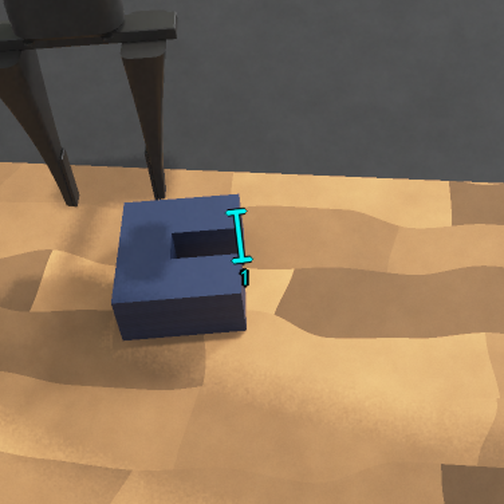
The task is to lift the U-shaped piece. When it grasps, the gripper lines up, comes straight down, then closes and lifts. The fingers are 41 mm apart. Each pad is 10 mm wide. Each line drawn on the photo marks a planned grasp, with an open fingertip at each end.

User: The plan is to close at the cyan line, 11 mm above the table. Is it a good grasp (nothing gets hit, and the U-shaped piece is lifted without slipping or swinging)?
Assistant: Yes
